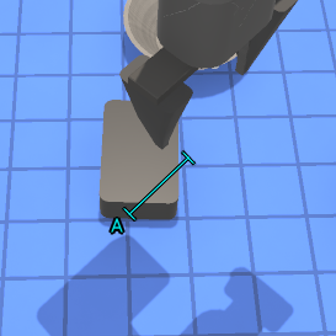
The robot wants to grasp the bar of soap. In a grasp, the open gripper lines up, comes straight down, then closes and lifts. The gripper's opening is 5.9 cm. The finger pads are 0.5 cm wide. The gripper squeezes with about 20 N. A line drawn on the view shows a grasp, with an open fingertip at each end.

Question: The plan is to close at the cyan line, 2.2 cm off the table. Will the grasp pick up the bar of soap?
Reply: No
